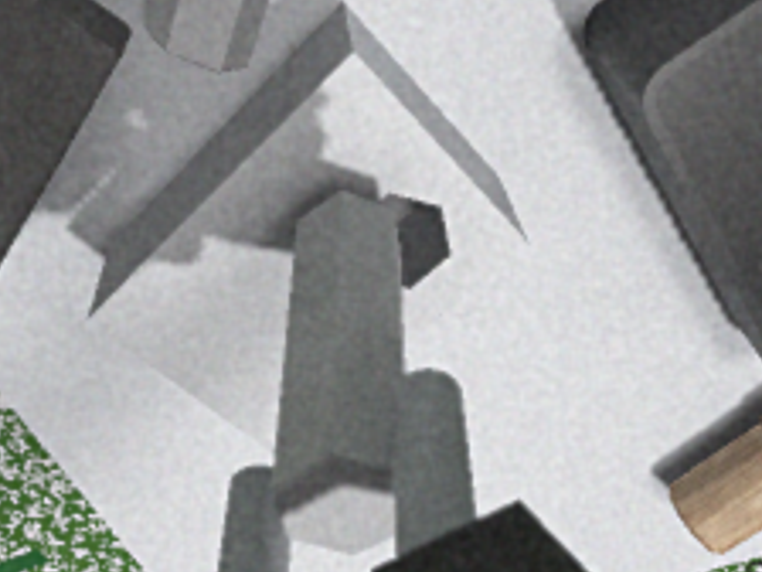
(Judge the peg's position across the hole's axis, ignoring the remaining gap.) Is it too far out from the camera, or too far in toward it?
Too far in toward the camera, 8 mm.

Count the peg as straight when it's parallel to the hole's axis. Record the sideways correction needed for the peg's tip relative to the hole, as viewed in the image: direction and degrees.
Left, 5°

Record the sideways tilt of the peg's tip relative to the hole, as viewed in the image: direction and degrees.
Right, 5°

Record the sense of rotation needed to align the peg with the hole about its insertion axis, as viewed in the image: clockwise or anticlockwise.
anticlockwise

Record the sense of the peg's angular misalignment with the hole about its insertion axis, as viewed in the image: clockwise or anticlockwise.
clockwise

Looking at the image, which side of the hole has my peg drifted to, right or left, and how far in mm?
Left, 11 mm

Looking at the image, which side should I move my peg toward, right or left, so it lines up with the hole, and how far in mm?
Right, 11 mm

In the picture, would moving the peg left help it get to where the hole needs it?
No

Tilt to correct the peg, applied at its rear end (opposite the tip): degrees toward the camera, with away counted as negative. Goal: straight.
4°
